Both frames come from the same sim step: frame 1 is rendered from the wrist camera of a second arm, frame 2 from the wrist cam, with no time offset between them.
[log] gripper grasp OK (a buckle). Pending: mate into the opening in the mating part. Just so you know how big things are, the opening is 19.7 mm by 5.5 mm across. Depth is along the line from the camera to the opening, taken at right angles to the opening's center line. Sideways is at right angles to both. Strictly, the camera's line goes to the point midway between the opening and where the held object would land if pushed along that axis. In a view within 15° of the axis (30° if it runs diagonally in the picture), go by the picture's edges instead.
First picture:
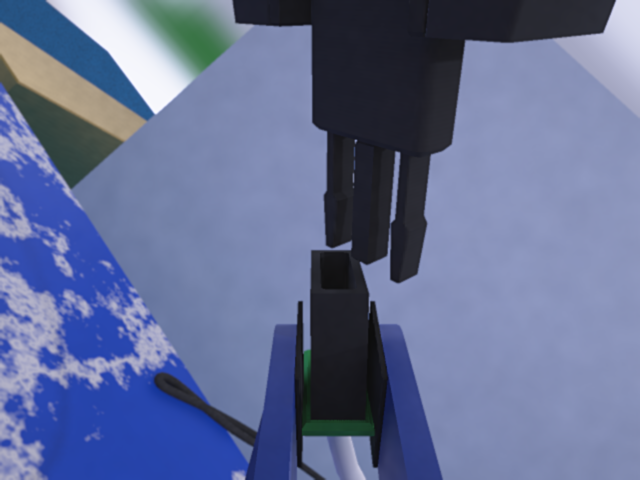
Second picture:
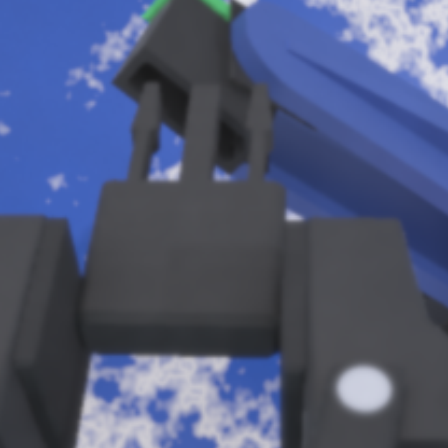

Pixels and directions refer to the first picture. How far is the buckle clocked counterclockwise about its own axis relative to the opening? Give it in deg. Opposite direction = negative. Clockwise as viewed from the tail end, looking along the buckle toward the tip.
40
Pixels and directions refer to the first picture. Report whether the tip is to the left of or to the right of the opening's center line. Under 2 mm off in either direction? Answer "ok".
Right
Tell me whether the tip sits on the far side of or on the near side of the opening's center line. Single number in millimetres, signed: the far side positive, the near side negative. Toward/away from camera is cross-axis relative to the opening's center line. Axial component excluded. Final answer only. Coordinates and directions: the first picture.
0.5
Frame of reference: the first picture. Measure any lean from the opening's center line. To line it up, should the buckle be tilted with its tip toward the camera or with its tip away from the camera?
Tilt it 12° with its tip toward the camera.
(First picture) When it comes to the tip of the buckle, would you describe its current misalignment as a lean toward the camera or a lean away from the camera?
Away
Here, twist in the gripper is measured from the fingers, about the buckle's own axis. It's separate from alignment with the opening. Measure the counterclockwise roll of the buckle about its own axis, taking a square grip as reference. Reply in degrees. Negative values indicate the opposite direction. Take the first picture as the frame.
0
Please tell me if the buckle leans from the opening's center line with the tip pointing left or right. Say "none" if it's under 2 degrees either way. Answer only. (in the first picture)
none
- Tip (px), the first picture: (369, 258)
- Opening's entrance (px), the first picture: (336, 268)
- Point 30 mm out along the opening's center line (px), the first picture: (338, 82)
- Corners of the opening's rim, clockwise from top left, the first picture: (319, 252), (348, 252), (357, 289), (320, 289)
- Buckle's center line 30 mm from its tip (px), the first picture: (380, 71)
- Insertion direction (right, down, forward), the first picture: [0.00, 0.96, 0.27]
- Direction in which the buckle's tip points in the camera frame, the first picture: [0.00, 0.89, 0.46]
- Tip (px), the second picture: (207, 96)
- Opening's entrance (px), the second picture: (187, 112)
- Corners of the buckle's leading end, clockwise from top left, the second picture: (145, 82), (267, 82), (268, 109), (148, 109)
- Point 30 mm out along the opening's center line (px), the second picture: (126, 241)
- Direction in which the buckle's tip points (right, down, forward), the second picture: [0.03, -0.77, 0.64]
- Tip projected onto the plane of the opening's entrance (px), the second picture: (210, 89)
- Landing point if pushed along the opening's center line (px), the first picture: (368, 268)
